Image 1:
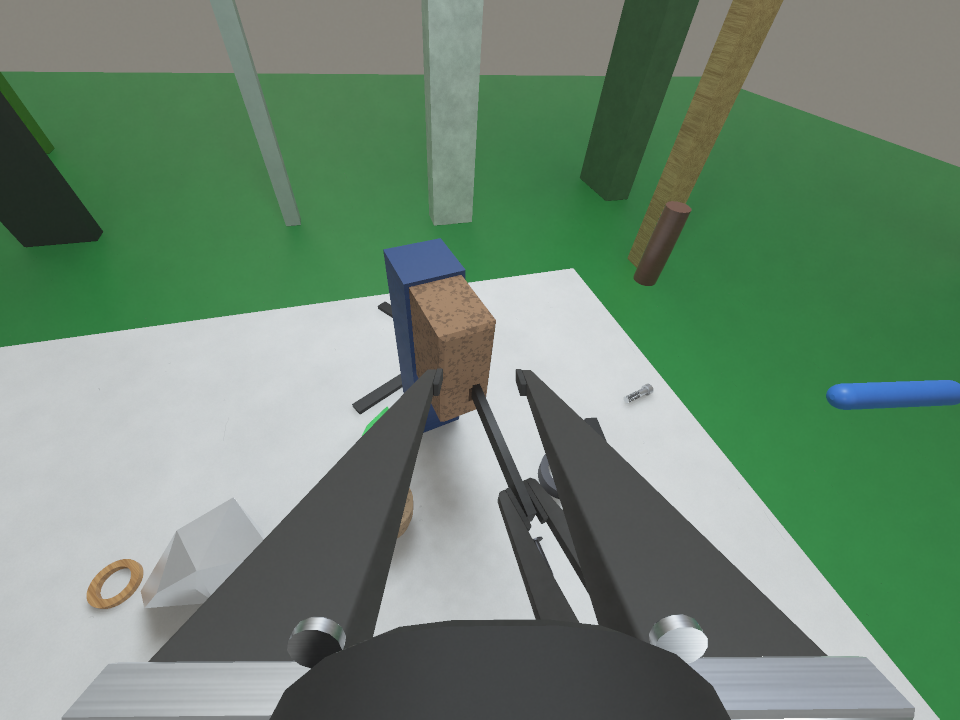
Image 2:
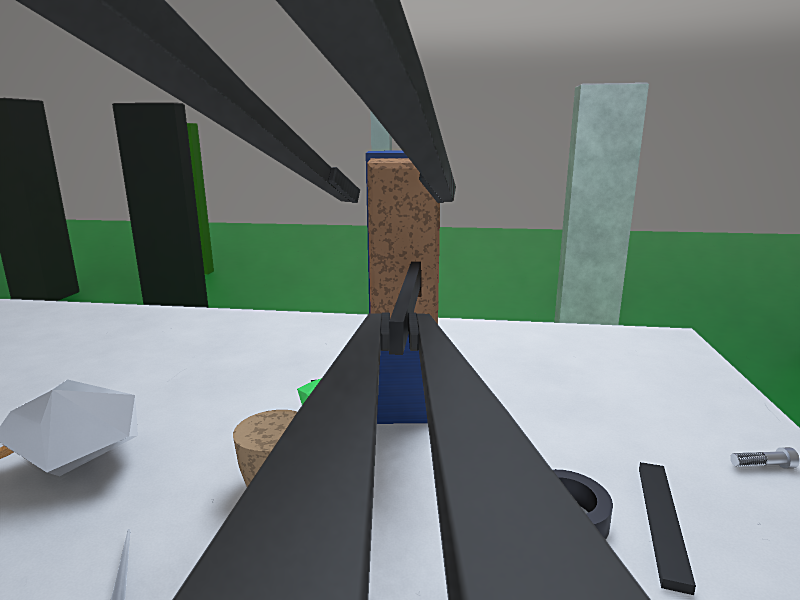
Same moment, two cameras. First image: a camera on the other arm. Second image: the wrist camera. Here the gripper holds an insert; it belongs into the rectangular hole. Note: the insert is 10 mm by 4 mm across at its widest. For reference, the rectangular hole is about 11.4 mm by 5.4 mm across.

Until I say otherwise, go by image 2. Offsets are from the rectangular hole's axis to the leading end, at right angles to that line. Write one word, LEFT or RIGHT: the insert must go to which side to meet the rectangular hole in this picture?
LEFT
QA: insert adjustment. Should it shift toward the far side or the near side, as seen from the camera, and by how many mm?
Far side, 5 mm
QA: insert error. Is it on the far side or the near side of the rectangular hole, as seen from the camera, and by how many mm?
Near side, 5 mm
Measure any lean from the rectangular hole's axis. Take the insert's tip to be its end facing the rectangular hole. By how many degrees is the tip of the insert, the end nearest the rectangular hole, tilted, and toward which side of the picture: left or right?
7° to the right
